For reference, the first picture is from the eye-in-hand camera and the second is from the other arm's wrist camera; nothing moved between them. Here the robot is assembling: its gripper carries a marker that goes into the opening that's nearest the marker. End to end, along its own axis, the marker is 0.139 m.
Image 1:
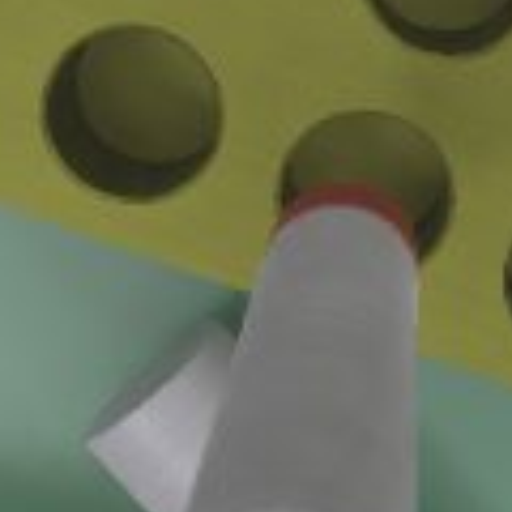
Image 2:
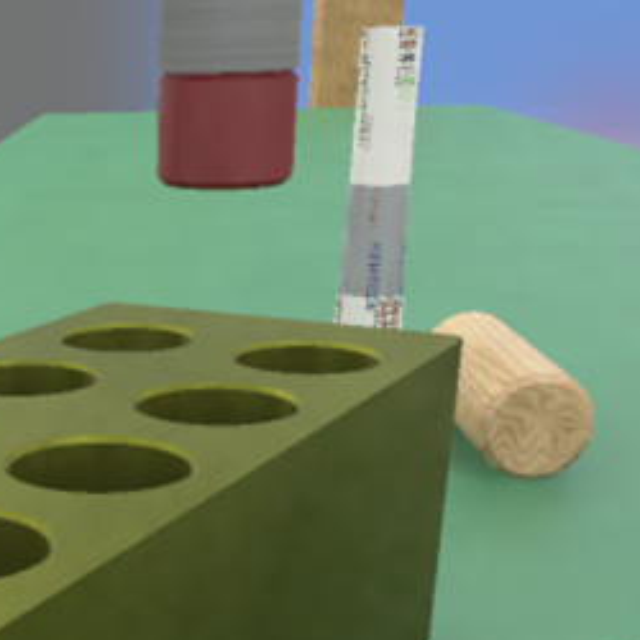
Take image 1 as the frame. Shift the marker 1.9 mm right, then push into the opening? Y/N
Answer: Yes. It's already straight, so go ahead.
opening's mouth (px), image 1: (365, 199)
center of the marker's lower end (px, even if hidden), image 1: (343, 253)
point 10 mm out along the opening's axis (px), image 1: (363, 215)
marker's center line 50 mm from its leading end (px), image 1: (323, 377)
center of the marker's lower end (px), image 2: (224, 183)
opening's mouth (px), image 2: (216, 402)
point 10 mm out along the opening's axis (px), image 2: (219, 332)
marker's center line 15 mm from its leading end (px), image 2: (228, 60)
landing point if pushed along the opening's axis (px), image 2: (215, 406)
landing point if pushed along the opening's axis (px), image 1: (350, 199)
